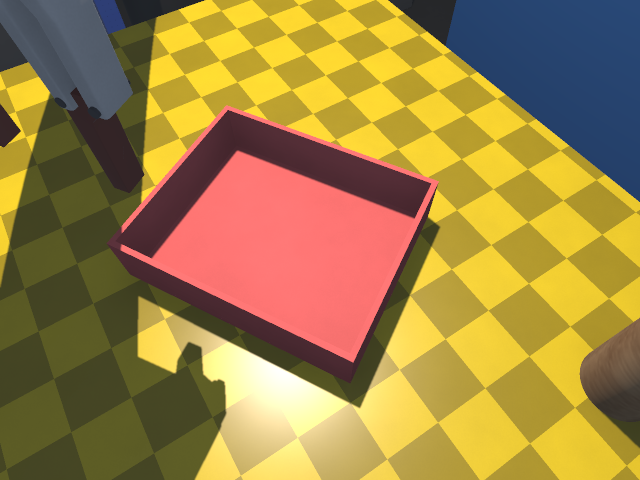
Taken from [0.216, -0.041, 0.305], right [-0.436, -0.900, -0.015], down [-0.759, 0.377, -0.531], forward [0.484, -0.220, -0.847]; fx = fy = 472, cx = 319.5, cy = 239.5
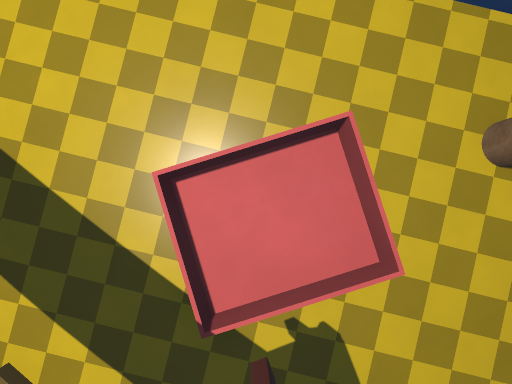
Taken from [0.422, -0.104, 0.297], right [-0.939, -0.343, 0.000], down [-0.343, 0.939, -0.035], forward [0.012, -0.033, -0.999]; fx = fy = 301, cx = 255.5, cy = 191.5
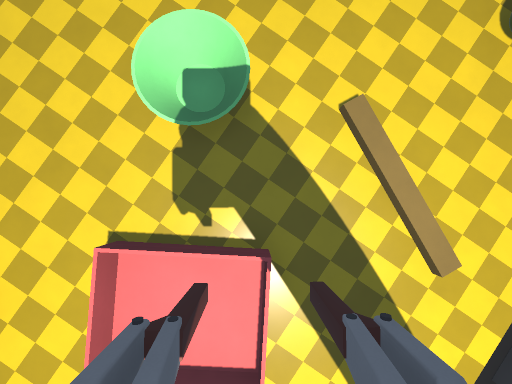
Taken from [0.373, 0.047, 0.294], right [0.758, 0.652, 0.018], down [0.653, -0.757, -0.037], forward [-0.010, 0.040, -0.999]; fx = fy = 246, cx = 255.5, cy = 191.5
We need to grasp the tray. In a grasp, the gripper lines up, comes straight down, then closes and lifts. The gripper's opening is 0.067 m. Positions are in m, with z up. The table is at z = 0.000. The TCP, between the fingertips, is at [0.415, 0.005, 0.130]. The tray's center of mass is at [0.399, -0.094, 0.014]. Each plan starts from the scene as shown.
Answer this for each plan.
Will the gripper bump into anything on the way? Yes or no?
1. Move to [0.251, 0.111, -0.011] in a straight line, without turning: Yes
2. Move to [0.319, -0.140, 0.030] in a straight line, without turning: No
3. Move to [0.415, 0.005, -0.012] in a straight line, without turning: Yes
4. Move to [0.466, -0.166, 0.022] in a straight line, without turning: Yes
